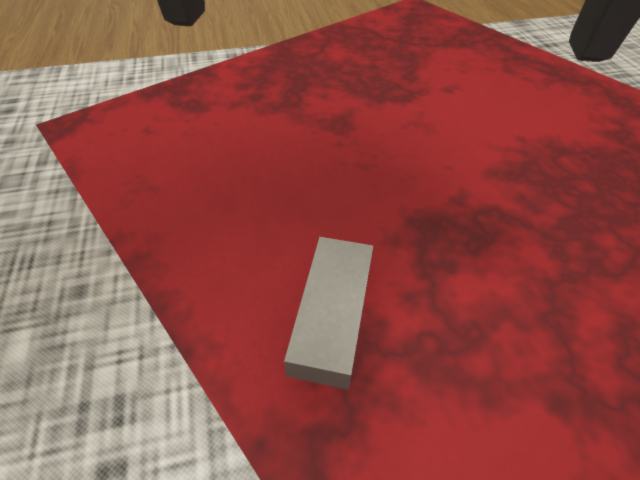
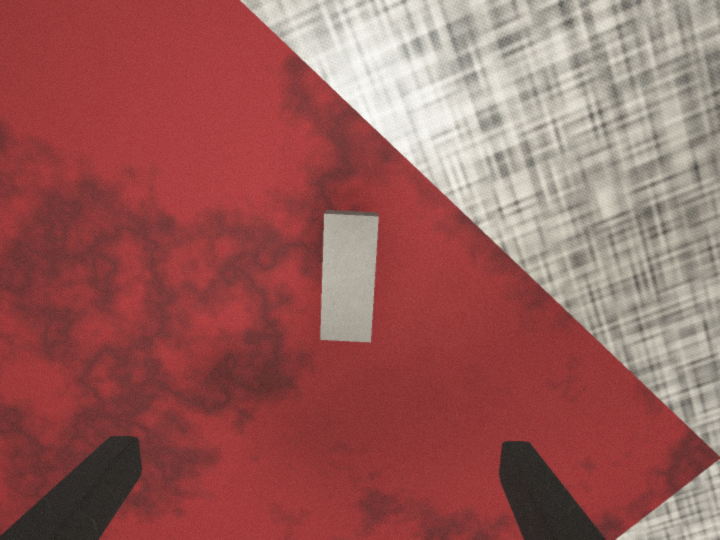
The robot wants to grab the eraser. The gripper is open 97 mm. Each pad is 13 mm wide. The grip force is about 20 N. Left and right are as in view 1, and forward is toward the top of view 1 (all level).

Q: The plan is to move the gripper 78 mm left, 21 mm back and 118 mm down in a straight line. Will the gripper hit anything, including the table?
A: Yes.
